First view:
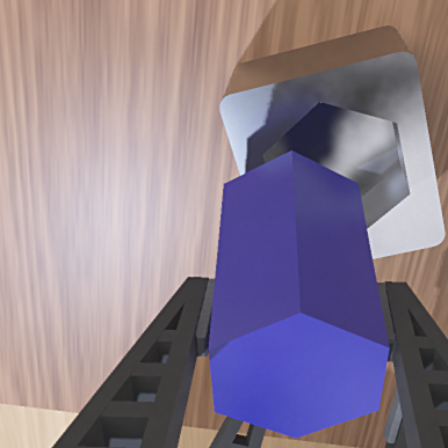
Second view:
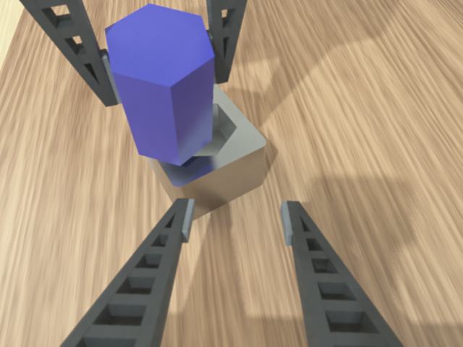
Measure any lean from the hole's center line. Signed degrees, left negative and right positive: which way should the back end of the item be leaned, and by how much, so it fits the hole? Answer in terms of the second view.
-3°

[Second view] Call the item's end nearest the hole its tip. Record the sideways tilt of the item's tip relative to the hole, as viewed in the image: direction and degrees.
Left, 3°

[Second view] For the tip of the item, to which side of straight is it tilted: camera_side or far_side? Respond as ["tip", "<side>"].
["tip", "far_side"]

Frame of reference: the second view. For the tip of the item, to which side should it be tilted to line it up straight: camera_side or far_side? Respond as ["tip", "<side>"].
["tip", "camera_side"]

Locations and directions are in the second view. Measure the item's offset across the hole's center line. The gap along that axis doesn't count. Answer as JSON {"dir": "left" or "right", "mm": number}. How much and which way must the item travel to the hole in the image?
{"dir": "right", "mm": 11}

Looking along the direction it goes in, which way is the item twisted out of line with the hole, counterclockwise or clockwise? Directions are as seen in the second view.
It's twisted 15° clockwise out of line.

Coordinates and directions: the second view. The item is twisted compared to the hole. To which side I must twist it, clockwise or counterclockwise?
Counterclockwise

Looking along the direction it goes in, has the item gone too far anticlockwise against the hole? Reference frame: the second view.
No

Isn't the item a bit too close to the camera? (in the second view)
Yes
